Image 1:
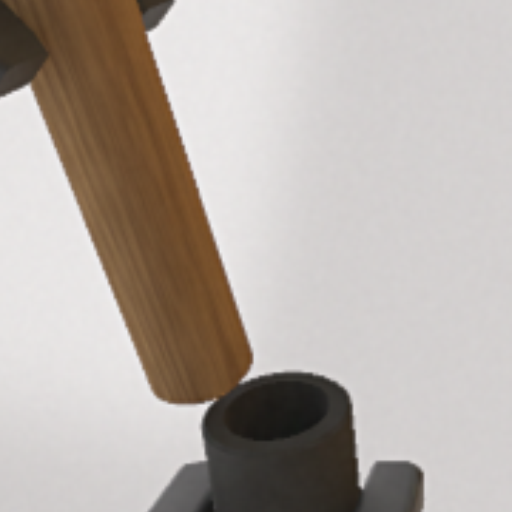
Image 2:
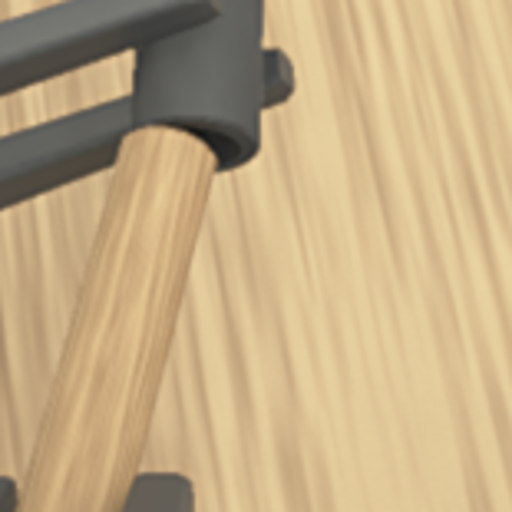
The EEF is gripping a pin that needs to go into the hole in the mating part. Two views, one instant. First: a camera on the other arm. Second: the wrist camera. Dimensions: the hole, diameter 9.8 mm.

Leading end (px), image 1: [204, 375]
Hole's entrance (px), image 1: [277, 409]
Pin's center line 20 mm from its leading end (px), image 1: [141, 202]
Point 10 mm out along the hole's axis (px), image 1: [265, 318]
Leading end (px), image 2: [171, 146]
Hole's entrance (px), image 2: [194, 148]
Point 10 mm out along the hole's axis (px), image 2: [190, 236]
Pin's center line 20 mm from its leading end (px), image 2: [120, 333]
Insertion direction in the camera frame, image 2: [-0.02, -0.89, 0.46]
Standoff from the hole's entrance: 3 mm
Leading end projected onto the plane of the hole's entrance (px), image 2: [172, 119]
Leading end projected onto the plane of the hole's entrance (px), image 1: [208, 402]
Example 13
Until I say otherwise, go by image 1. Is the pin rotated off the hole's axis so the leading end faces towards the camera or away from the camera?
Away
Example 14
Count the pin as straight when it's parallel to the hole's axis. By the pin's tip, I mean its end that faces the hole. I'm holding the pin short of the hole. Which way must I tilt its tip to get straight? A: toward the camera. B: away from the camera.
A
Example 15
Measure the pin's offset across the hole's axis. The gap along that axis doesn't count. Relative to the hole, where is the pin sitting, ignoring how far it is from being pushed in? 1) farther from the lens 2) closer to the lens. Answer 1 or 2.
1
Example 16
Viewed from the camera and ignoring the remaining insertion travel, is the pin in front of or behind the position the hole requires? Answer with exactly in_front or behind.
behind
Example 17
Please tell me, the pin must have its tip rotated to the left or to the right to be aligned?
To the left.
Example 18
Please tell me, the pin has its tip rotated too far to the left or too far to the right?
Too far to the right.
